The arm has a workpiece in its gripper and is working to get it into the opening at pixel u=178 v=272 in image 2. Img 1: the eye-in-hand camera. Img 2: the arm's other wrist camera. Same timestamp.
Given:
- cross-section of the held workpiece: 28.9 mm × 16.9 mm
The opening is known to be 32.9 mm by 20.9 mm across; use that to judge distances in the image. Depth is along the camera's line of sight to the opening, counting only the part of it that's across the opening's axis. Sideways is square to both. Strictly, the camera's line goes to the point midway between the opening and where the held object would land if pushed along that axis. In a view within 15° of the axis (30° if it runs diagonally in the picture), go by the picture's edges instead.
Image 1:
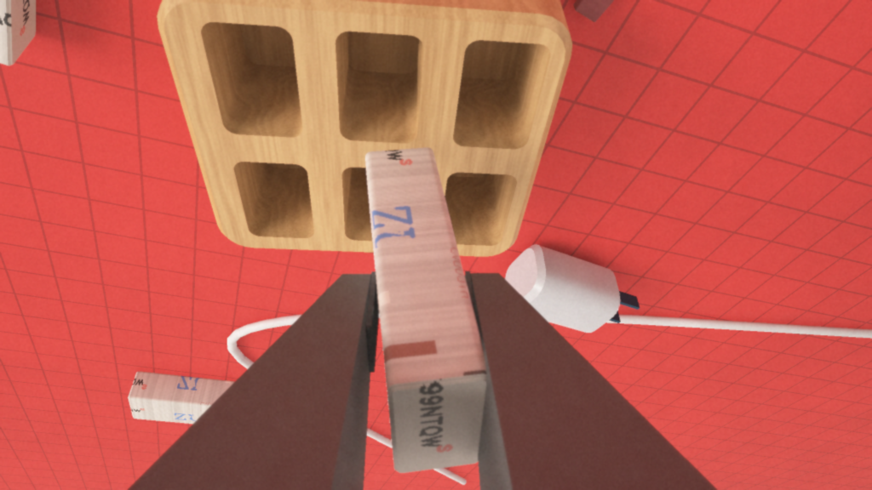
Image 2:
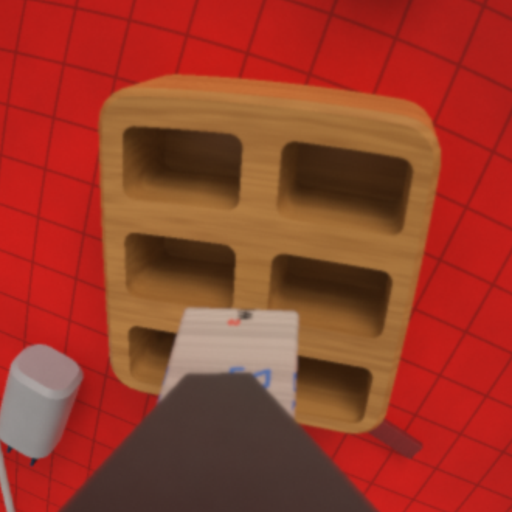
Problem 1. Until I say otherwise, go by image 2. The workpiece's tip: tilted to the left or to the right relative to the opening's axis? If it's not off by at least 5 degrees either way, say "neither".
left
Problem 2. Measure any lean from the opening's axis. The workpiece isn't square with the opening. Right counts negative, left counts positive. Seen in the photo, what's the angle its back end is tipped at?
-11°
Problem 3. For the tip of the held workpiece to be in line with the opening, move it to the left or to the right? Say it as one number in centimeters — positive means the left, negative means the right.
2.35
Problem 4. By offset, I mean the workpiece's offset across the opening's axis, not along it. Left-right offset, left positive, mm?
-23.5 mm
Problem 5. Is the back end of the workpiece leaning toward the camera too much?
No
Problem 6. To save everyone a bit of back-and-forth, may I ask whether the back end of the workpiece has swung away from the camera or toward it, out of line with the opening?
Away
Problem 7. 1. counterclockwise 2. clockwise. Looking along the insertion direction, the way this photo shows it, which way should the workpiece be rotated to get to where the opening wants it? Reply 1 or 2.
2
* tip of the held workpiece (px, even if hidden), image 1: [401, 194]
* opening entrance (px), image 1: [377, 207]
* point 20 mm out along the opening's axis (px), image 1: [374, 258]
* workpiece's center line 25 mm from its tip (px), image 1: [411, 259]
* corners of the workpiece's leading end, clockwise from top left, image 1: [367, 152], [429, 148], [430, 231], [375, 236]
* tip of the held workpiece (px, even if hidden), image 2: [241, 334]
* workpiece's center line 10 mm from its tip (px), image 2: [237, 359]
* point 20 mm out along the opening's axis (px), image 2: [152, 303]
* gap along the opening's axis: 1.66 cm
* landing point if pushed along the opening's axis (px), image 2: [256, 305]
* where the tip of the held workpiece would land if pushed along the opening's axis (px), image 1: [402, 152]
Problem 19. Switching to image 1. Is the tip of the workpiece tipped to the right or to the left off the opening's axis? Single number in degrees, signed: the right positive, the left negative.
-6
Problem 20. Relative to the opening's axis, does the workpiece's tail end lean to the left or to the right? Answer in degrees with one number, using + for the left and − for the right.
-6
